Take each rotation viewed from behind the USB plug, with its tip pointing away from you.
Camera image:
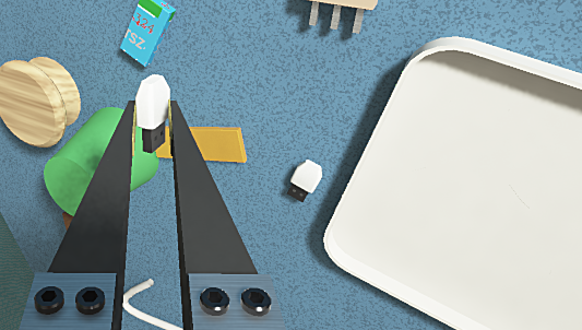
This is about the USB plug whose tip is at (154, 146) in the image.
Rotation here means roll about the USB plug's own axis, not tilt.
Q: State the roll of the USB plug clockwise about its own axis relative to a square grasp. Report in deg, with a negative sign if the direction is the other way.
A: 30

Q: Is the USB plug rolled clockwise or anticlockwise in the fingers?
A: clockwise
